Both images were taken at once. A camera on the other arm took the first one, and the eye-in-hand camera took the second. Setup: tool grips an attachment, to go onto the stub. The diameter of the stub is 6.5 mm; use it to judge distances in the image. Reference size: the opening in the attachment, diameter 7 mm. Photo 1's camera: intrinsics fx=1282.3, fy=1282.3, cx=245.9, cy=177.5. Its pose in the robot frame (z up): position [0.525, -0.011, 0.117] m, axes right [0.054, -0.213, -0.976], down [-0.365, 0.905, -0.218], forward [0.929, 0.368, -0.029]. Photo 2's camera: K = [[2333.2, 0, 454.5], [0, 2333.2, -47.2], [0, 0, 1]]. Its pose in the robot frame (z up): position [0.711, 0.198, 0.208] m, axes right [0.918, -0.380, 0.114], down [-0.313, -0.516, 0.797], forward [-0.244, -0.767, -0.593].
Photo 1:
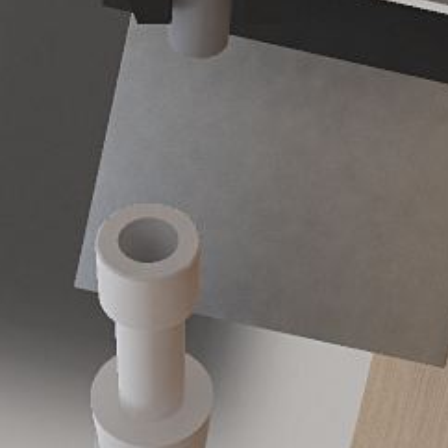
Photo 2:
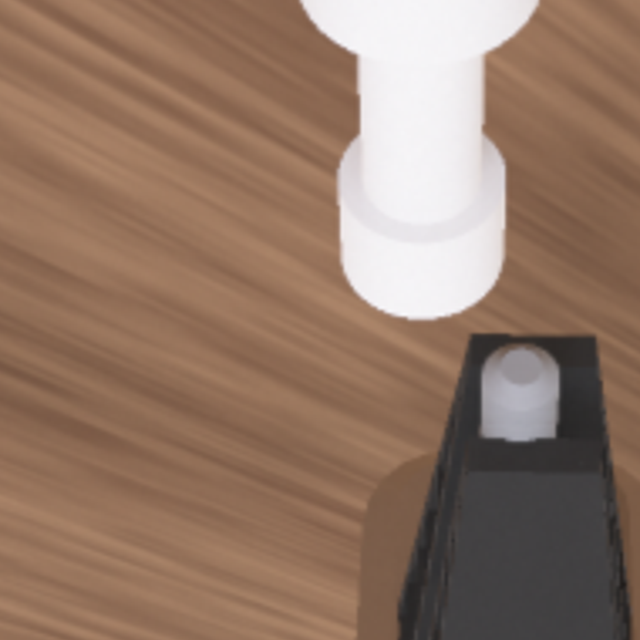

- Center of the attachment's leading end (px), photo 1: (148, 239)
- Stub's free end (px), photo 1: (196, 49)
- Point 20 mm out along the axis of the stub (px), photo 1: (186, 179)
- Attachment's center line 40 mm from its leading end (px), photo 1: (153, 435)
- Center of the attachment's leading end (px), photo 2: (422, 254)
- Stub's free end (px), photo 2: (521, 367)
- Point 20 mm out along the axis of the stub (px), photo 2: (527, 229)
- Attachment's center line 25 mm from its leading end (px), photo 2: (420, 28)
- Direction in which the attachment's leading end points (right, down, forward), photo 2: [0.00, 0.70, 0.71]
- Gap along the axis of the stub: 22.1 mm
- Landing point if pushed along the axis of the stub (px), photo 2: (424, 406)
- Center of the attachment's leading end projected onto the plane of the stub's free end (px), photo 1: (156, 95)

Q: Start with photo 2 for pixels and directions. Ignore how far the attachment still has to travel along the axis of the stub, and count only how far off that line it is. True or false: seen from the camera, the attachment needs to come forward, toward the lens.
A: False

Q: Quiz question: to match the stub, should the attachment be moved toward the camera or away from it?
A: Away from it

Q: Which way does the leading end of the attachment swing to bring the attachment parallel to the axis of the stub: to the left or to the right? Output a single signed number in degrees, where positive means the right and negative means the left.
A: 0.0

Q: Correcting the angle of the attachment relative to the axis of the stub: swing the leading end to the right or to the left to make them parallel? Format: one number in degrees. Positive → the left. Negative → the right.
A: 0.0

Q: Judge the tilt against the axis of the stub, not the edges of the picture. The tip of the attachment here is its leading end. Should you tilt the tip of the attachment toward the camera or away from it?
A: away

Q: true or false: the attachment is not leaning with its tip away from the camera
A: true

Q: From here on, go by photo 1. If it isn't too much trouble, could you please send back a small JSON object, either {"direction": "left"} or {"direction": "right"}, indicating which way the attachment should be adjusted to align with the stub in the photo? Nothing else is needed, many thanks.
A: {"direction": "right"}

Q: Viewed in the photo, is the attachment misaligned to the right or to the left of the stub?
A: Left
